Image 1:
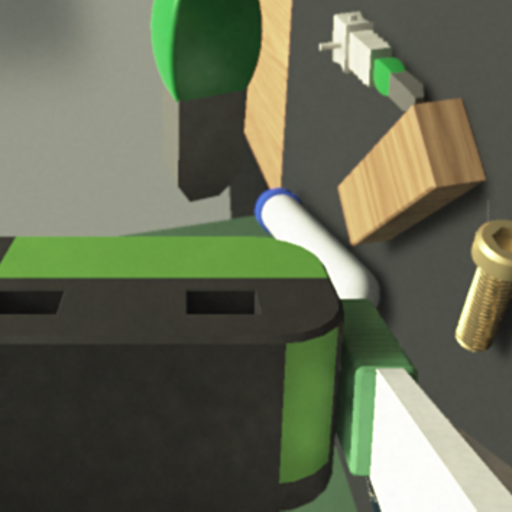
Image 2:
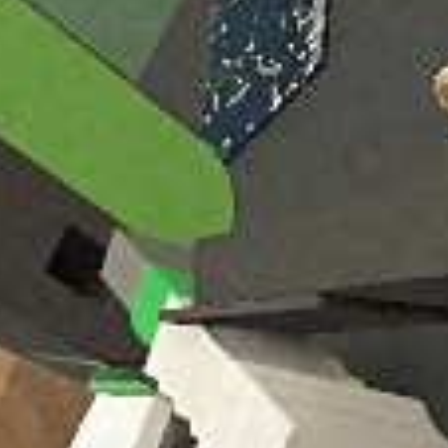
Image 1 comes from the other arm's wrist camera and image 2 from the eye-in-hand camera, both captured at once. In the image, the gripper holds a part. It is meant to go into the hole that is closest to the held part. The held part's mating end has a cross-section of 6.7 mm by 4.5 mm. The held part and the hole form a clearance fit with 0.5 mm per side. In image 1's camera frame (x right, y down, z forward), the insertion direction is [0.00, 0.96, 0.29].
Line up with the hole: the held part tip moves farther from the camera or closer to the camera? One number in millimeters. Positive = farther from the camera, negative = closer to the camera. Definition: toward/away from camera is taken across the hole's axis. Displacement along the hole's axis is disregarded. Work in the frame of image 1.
-0.6
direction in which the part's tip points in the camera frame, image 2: [-0.38, -0.43, 0.82]
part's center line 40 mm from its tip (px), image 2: (300, 430)
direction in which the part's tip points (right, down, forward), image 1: [-0.01, 0.79, 0.62]
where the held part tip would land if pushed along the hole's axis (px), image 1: (200, 298)

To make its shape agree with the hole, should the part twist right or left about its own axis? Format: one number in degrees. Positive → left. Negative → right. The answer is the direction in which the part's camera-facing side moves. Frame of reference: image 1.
19

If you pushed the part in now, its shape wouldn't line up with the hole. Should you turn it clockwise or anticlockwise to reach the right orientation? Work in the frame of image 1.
Turn it clockwise.
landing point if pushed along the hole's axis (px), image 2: (72, 249)
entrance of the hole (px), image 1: (222, 301)
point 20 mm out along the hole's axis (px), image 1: (225, 121)

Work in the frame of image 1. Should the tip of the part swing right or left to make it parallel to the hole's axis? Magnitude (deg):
right, 1 degree

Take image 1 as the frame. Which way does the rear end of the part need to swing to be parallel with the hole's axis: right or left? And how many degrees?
left, 1 degree
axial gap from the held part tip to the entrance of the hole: 12.3 mm
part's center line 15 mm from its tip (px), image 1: (205, 66)
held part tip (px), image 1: (201, 192)

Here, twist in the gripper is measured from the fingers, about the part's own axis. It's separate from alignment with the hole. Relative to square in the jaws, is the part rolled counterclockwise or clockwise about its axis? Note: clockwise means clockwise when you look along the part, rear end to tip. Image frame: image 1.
clockwise
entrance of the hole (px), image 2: (88, 267)
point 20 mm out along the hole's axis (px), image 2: (190, 268)
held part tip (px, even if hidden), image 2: (131, 248)

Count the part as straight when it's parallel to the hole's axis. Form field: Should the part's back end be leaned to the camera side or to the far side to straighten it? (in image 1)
The back end should be leaned 21° to the far side.

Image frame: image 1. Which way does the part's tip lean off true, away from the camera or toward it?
Away
